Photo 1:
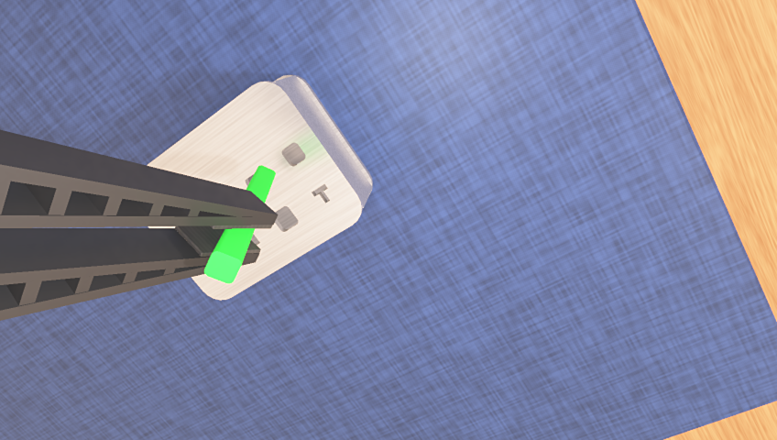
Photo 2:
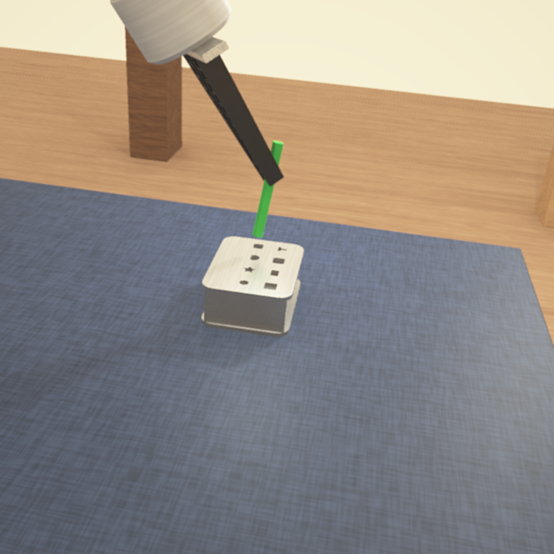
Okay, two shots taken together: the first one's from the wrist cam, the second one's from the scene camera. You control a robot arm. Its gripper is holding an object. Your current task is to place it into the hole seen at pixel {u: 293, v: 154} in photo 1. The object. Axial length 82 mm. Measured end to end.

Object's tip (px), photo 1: [264, 176]
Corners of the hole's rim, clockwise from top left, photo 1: [279, 151], [295, 140], [307, 157], [292, 168]
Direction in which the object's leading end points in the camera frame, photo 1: [-0.11, -0.37, 0.92]
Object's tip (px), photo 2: [257, 235]
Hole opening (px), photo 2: [258, 246]
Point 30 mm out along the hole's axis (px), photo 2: [260, 215]
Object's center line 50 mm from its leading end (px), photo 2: [269, 180]
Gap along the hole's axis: 15 mm
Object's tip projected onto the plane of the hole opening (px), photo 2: [256, 251]
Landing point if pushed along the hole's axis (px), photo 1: [276, 166]
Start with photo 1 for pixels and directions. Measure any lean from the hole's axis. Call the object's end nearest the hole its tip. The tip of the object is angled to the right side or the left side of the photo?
It is angled to the left side.
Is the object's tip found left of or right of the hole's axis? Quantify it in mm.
Left, 8 mm
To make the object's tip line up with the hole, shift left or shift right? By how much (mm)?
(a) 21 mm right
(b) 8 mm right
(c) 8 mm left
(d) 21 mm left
b
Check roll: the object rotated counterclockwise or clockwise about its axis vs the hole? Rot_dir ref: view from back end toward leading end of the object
Counterclockwise
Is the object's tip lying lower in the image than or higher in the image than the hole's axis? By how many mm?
Lower, 6 mm
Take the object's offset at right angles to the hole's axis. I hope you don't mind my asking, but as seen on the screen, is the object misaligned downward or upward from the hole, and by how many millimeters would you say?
Downward, 6 mm
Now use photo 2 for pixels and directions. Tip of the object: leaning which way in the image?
Left
